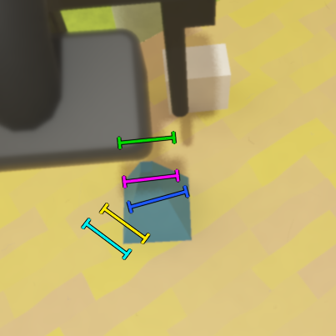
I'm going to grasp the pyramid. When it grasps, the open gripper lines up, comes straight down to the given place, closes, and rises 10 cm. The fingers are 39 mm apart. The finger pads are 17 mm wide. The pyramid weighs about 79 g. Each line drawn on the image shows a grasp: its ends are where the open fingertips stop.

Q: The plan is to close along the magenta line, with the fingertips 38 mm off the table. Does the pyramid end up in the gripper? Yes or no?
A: Yes
